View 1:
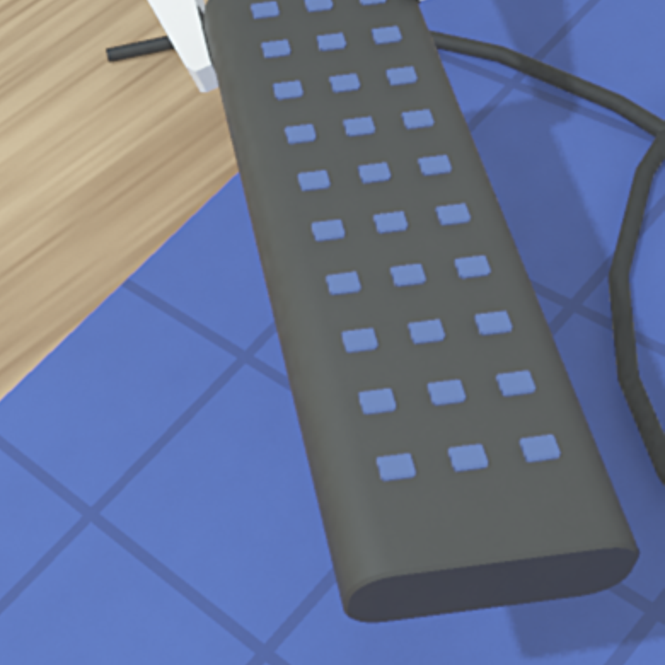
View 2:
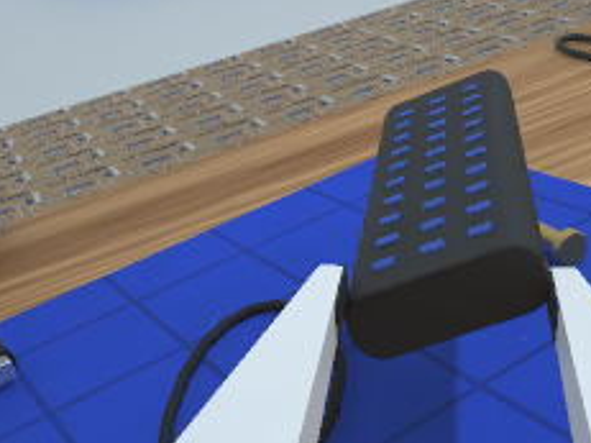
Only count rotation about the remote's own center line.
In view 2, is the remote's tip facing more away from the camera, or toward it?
Away
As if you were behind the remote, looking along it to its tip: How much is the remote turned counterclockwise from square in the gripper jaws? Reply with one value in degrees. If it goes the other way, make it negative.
21
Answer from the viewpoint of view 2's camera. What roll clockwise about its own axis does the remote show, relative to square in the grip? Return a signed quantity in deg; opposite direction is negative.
-21
